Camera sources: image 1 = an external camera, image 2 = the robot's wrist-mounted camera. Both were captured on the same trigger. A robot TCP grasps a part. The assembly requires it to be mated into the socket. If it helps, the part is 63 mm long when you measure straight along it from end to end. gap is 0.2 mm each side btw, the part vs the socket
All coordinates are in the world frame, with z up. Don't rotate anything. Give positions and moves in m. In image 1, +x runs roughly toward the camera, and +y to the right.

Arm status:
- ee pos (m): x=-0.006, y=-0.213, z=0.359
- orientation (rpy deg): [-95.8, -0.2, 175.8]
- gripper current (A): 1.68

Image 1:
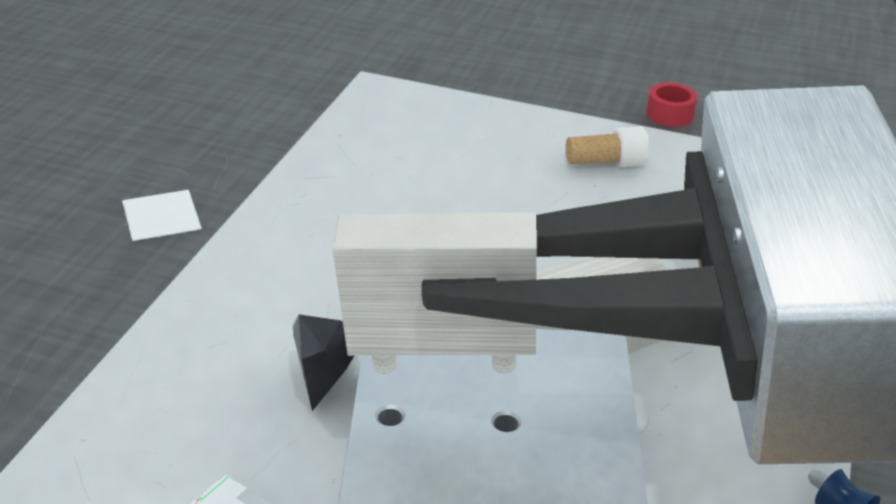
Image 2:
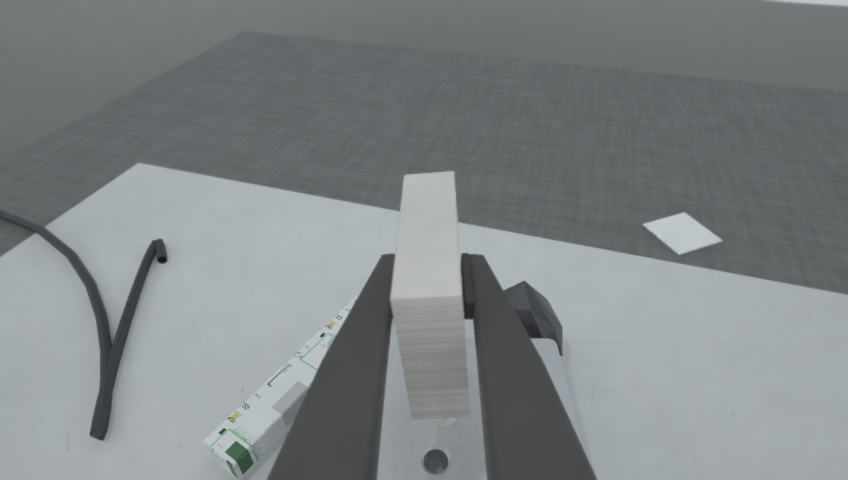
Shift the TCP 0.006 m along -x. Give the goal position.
x=-0.012, y=-0.213, z=0.359
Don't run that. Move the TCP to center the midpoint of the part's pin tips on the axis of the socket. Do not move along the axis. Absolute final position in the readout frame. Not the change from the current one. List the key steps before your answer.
Now at x=-0.006, y=-0.213, z=0.359
Move by x=0.003, y=0.002, z=0.000
x: -0.006 + 0.003 = -0.003
y: -0.213 + 0.002 = -0.211
z: 0.359 + 0.000 = 0.359
Final answer: x=-0.003, y=-0.211, z=0.359
